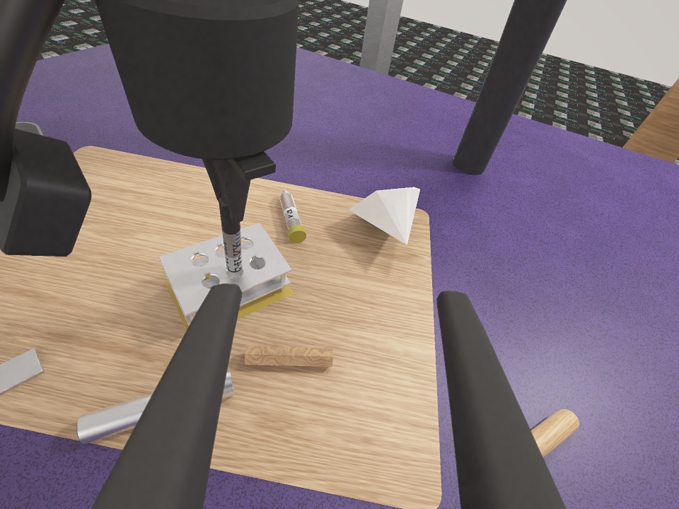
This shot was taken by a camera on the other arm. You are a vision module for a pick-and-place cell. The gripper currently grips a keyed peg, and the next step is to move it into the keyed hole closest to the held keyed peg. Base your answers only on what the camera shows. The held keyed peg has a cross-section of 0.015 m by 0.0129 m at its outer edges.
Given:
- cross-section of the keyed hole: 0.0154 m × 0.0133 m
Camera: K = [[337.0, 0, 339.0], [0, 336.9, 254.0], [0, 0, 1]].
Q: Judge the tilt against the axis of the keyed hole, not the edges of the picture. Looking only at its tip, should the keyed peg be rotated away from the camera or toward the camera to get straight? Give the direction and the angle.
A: Toward the camera, 3°
